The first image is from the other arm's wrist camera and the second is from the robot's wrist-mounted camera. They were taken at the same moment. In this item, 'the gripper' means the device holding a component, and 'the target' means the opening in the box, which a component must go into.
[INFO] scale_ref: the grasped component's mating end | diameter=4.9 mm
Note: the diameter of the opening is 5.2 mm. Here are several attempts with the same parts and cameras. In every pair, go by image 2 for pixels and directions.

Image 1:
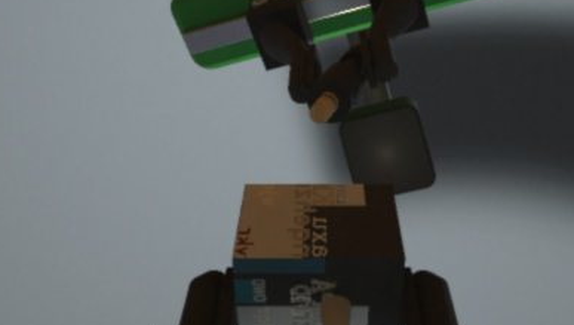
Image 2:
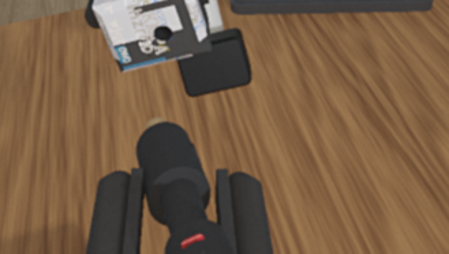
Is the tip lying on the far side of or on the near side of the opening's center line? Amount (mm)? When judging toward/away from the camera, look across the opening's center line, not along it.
6.7 mm to the far side
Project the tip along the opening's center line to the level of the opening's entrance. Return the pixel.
(160, 53)

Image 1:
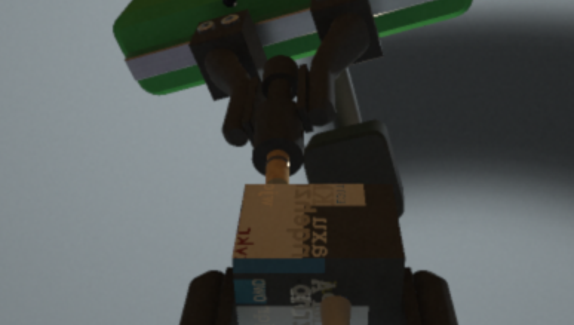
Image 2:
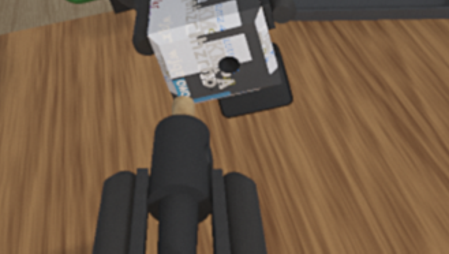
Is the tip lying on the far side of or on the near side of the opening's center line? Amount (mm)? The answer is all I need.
3.3 mm to the far side
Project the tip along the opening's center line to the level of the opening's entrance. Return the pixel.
(183, 78)

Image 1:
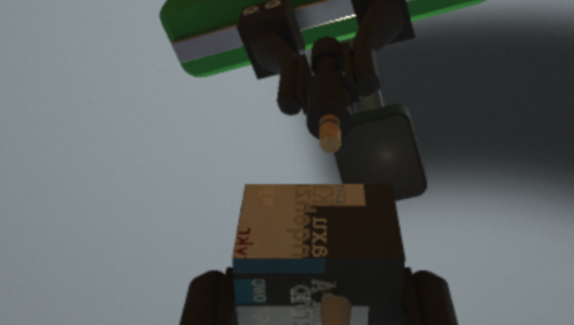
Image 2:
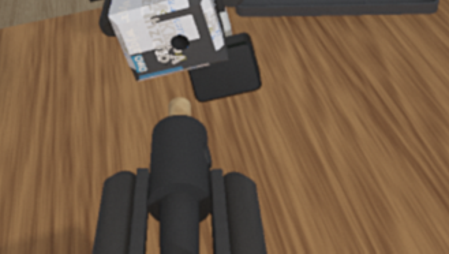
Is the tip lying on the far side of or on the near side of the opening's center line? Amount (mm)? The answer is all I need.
0.0 mm
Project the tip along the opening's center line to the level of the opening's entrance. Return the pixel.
(179, 42)

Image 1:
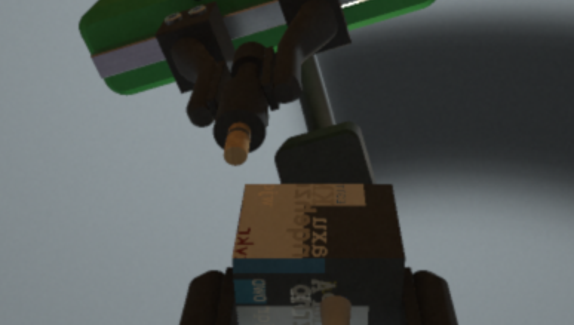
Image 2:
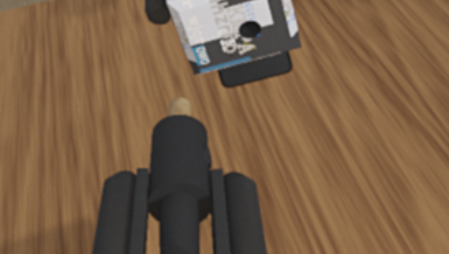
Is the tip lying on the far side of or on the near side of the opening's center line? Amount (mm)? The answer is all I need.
10.4 mm to the far side
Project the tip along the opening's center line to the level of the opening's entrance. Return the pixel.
(177, 76)

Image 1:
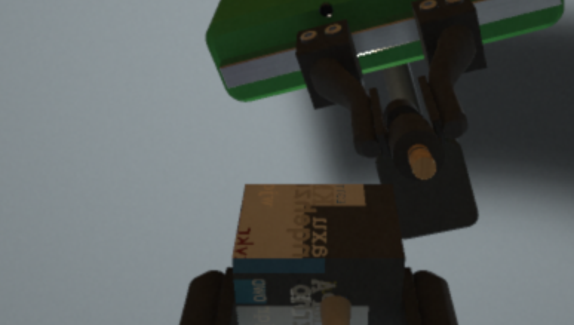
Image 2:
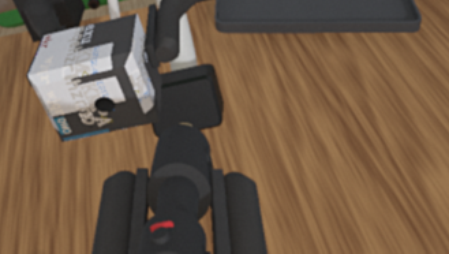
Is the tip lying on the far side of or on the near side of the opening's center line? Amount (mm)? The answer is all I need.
3.1 mm to the near side
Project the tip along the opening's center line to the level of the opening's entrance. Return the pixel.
(184, 101)

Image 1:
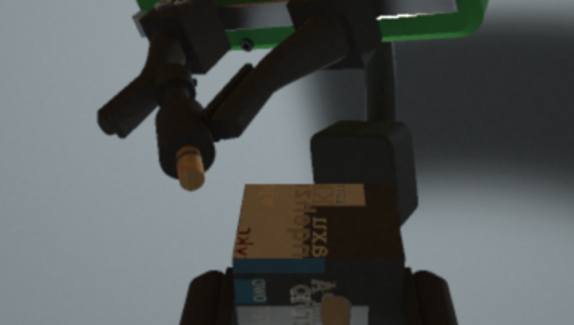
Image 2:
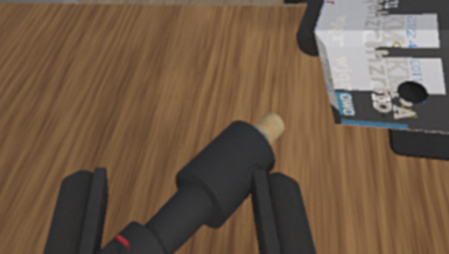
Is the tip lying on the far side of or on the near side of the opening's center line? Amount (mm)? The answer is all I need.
15.0 mm to the far side
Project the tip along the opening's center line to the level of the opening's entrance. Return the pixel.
(278, 112)
